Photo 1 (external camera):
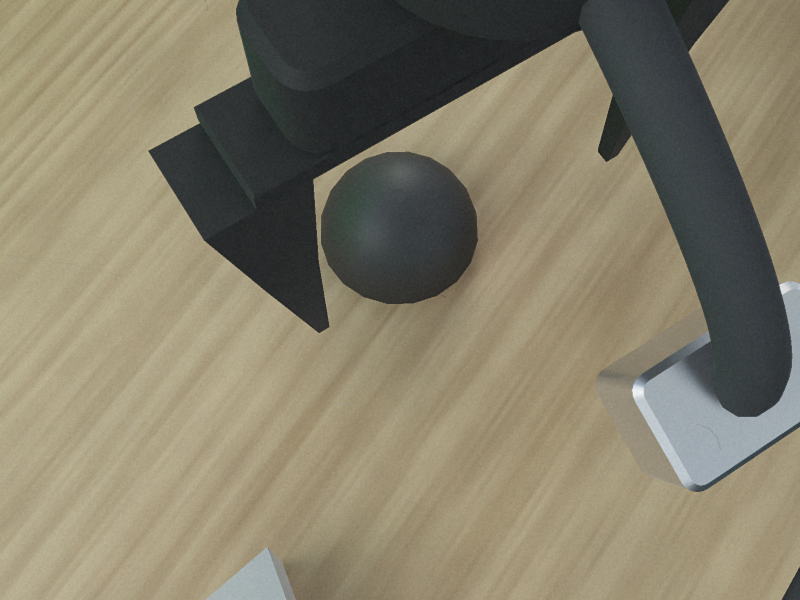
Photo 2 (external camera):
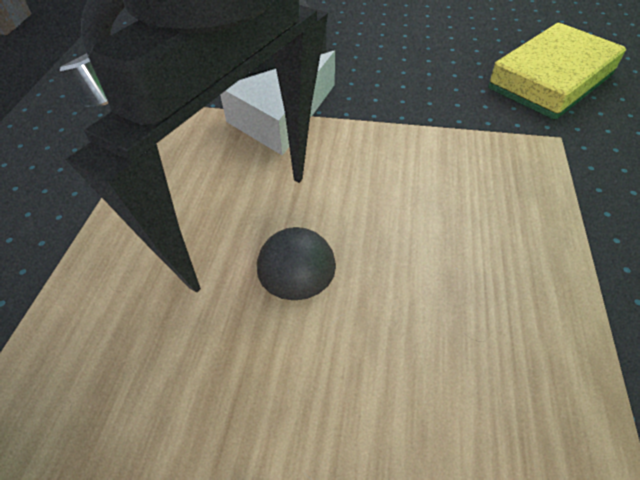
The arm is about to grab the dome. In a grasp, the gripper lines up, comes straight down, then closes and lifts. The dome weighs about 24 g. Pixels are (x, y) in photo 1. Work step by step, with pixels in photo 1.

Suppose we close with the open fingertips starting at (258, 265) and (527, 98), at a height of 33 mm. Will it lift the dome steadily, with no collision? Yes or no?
Way in: clear.
Between the pads: nothing. They close 6 mm short of it.
Answer: No
